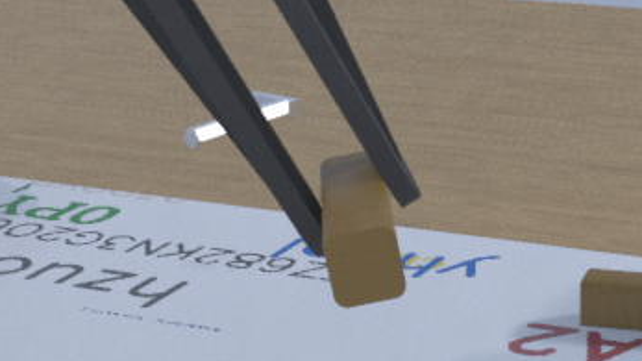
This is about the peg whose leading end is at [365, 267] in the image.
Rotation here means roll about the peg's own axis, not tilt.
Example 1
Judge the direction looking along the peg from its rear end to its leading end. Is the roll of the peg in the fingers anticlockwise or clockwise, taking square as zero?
Anticlockwise

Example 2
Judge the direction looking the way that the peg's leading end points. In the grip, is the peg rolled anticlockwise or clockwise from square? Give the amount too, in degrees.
Anticlockwise, 20°
